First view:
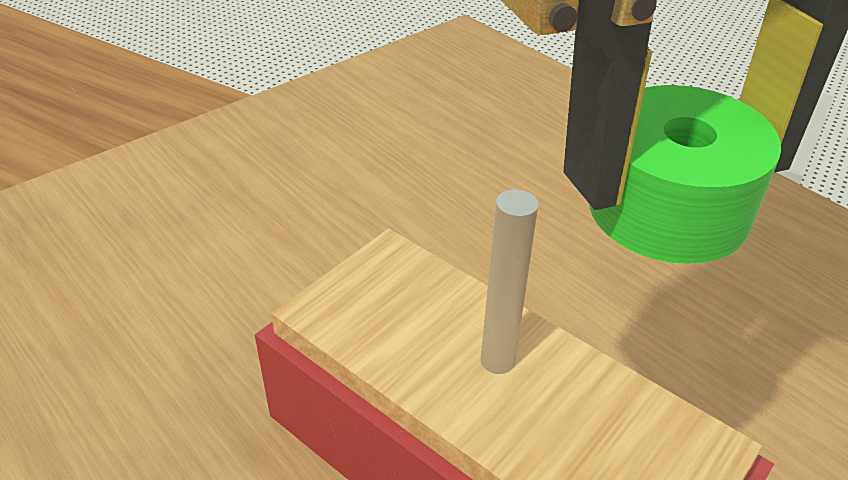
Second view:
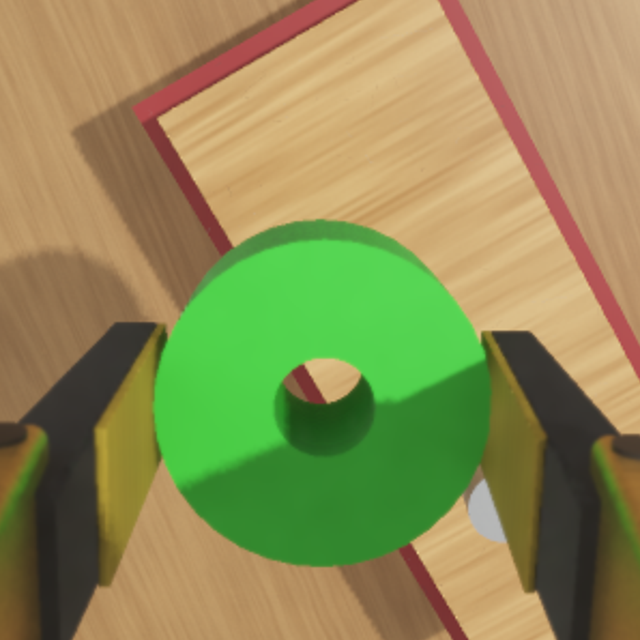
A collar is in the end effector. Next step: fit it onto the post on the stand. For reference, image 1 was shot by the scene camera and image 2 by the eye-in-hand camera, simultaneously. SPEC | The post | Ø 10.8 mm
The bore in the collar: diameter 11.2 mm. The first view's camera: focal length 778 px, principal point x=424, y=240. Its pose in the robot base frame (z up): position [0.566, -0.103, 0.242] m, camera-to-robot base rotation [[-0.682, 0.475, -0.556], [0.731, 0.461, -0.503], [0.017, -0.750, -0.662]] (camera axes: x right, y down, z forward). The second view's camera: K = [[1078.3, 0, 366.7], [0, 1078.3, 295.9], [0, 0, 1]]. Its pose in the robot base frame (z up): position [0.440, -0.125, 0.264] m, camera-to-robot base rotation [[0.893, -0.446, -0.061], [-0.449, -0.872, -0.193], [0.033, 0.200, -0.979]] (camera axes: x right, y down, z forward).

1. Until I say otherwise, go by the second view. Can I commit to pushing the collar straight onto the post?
No. Swing the collar's tail end 2.1° left, pivoting on its leading end. Move the collar 20 mm right and 30 mm away from the camera. Then push it straight on.
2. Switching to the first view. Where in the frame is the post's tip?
x=517, y=202
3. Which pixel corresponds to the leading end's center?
x=668, y=208
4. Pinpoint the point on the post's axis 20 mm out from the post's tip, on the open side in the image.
x=525, y=137
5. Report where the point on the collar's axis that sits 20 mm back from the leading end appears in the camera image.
x=688, y=138
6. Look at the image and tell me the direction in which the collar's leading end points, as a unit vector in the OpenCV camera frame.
[0.00, 0.72, 0.69]
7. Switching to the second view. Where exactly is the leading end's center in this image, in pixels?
x=320, y=361
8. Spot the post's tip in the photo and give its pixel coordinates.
x=505, y=507
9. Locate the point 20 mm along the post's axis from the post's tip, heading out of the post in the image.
x=530, y=569
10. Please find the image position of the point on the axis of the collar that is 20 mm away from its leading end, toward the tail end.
x=324, y=403
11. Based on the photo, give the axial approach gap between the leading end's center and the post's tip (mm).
10 mm
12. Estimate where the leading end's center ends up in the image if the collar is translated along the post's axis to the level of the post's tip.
x=321, y=343
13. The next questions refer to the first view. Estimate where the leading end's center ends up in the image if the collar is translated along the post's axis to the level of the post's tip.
x=659, y=240
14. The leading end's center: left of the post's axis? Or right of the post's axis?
right
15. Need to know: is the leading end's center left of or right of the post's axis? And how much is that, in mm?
right, 36 mm
